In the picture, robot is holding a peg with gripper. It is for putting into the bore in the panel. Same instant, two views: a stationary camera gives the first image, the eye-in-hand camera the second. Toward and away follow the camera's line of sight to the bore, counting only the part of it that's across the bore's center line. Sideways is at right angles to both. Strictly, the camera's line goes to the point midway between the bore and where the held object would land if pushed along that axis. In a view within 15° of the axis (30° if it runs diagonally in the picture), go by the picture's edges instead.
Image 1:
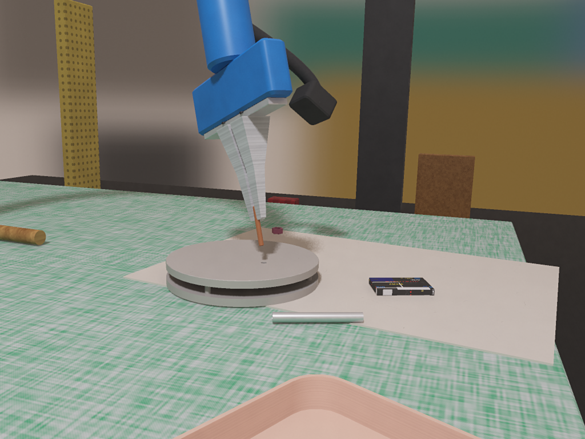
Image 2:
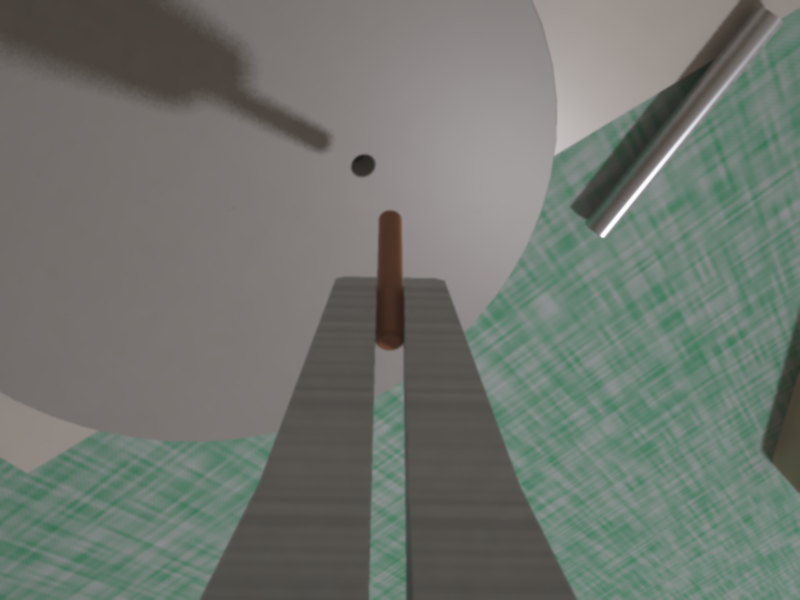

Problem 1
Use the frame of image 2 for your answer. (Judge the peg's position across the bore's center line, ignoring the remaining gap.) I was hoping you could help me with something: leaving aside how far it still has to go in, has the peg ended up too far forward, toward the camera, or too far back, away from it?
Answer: back

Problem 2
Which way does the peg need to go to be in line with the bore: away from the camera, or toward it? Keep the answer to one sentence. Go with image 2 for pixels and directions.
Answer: It needs to go toward the camera.

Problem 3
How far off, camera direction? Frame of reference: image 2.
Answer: 4 mm too far from the camera.

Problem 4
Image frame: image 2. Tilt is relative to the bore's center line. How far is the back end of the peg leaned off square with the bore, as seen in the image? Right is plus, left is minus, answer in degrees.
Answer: -16°

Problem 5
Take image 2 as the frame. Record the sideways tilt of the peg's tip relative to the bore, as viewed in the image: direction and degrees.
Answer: Right, 16°

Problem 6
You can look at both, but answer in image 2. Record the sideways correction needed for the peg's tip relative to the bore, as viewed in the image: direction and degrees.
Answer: Left, 16°
